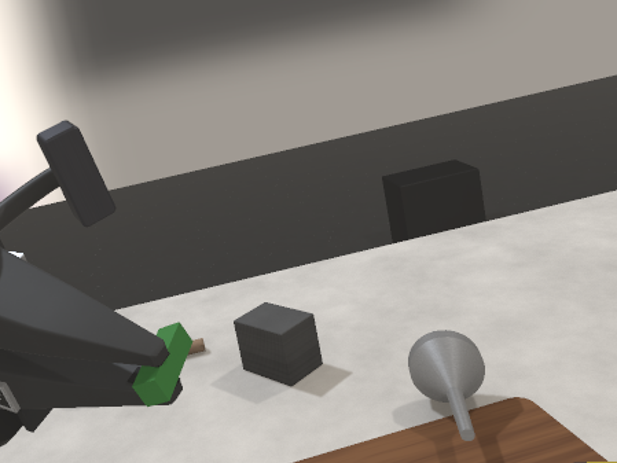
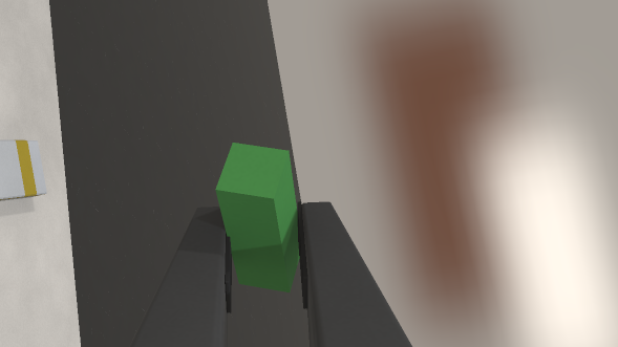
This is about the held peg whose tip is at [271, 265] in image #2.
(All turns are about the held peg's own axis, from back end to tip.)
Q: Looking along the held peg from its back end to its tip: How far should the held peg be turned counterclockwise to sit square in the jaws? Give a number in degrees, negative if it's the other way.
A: 17
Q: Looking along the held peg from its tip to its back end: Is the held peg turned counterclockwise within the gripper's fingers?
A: yes
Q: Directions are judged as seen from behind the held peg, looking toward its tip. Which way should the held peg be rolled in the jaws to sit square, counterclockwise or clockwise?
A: counterclockwise
